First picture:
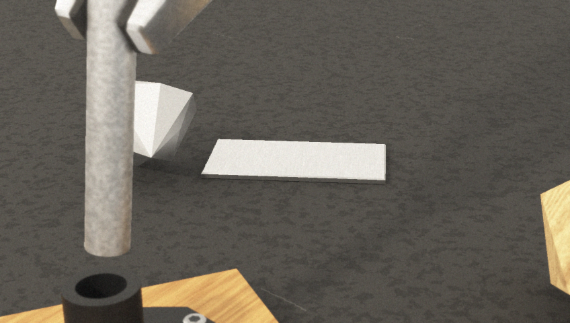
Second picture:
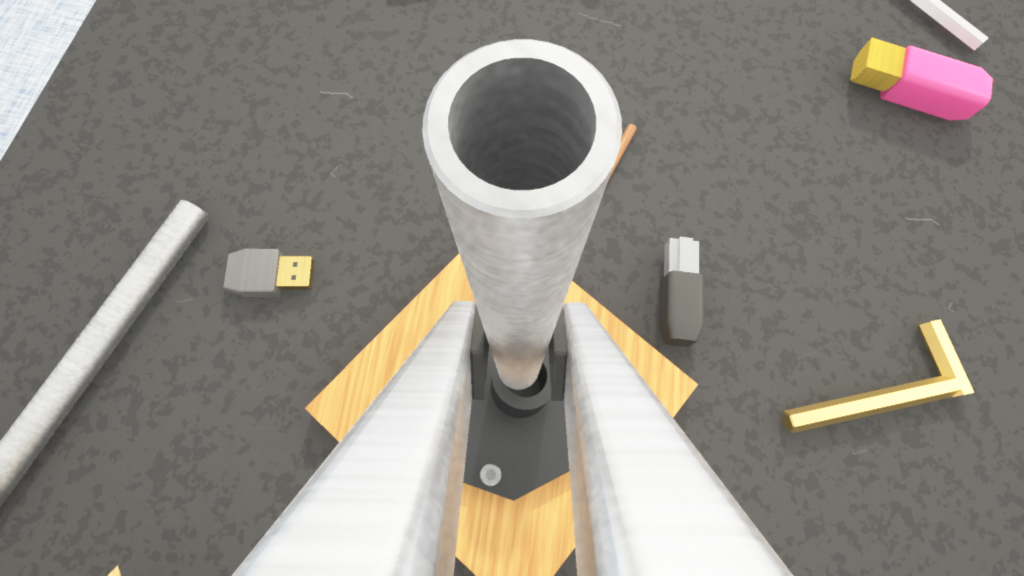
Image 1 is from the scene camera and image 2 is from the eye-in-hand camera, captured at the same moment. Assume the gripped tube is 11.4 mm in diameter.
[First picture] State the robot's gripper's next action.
Swing the gripped tube's rear end 5.6° left, pivoting on its leading end. Shift the gripped tube 2 mm left and 2 mm away from the camera. Then slide it straight in.

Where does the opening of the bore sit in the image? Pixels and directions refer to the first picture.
(101, 285)

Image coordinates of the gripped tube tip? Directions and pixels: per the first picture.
(107, 246)

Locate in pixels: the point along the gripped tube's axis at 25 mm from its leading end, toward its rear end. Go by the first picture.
(109, 153)

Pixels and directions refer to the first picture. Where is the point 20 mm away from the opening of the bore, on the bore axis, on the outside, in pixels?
(94, 215)

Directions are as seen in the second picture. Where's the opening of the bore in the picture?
(525, 375)

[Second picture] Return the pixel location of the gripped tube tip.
(518, 369)

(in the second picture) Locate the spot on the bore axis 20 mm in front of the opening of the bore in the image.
(531, 362)

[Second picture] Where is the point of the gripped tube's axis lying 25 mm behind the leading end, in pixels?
(518, 357)

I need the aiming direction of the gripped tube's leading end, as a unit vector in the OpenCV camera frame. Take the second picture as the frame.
[0.01, 0.25, 0.97]

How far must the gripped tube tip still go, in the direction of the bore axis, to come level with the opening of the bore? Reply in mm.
12 mm

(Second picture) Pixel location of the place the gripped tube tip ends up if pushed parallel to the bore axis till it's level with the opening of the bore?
(515, 376)

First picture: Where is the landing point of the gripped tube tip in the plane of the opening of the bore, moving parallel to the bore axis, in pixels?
(111, 287)

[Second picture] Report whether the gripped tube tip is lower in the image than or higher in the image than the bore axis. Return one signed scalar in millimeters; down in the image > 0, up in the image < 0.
0
